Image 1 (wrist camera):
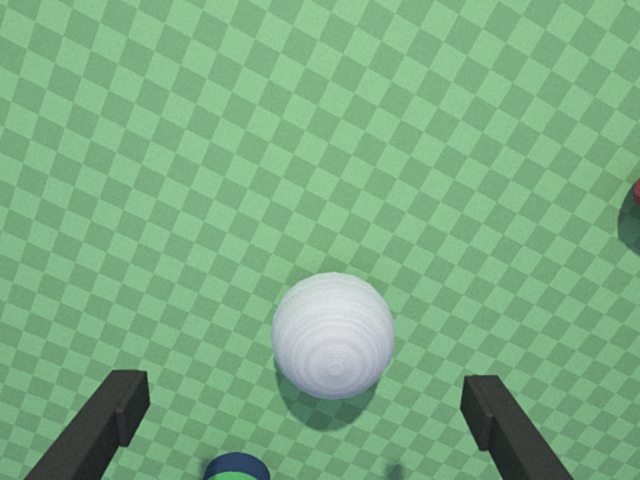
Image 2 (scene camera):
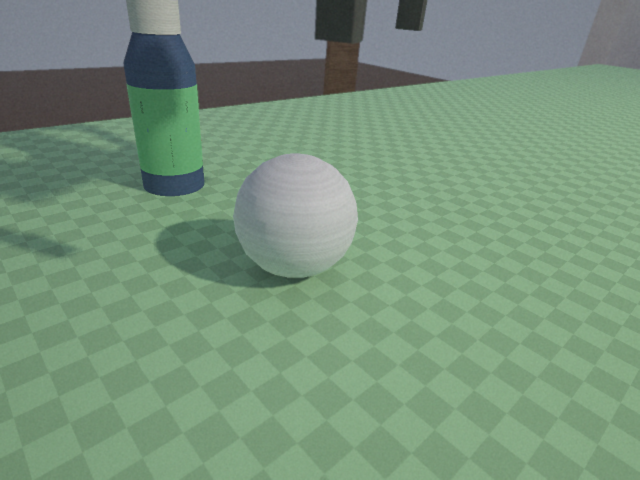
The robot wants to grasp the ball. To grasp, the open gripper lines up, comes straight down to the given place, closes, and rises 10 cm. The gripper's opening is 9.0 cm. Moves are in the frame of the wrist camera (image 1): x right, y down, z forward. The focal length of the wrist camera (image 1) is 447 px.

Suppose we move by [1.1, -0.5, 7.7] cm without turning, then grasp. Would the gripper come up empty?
No.
